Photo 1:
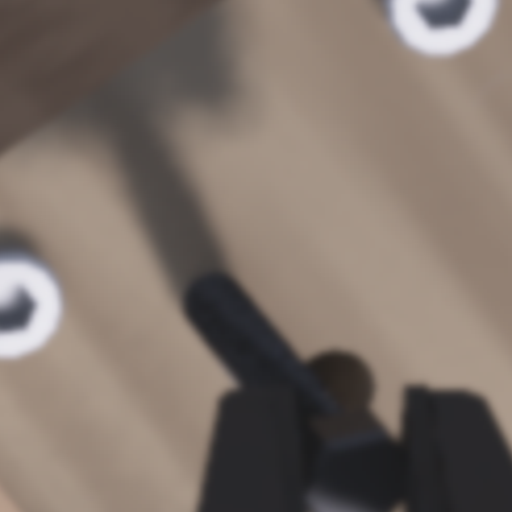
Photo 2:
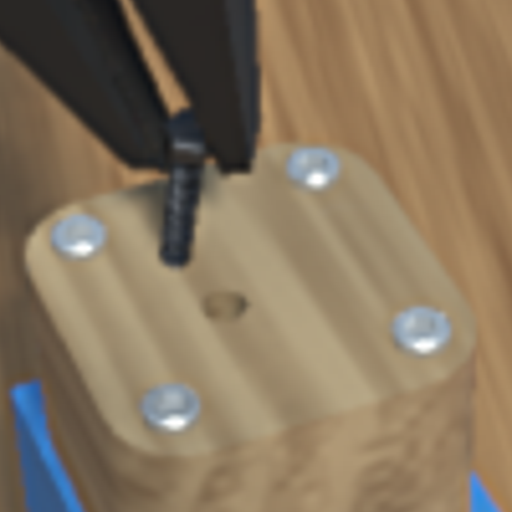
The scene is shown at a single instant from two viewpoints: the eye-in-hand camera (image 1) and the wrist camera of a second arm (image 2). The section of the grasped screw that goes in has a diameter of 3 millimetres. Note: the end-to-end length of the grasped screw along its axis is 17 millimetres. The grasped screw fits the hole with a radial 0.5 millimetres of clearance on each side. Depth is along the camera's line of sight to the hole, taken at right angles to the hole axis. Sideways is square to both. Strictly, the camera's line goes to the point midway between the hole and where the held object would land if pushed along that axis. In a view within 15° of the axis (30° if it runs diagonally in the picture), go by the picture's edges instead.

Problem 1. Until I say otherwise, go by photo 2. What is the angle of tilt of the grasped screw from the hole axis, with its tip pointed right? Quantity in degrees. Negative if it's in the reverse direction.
-8

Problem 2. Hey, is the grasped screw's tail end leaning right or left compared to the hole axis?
Right

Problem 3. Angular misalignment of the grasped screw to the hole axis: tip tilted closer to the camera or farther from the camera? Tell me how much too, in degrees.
Farther, 7°

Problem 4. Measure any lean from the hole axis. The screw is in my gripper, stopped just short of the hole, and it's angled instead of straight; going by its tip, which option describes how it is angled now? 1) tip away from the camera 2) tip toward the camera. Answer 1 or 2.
1

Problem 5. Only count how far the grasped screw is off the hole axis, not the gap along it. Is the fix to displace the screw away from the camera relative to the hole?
No

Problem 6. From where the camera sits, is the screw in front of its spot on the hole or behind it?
behind
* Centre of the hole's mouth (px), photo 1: (331, 390)
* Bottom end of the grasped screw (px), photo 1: (210, 299)
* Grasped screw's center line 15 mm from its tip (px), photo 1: (340, 462)
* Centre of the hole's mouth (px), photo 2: (224, 305)
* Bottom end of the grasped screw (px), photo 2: (175, 257)
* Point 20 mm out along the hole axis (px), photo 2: (214, 131)
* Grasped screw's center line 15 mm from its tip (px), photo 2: (190, 143)
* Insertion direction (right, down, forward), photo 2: [0.10, 0.73, 0.68]
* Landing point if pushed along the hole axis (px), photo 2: (175, 260)
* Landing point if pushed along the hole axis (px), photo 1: (209, 296)

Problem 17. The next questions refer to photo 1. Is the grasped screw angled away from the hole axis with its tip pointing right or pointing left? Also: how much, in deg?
Left, 6°

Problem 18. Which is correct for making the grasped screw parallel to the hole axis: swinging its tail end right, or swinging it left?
Left
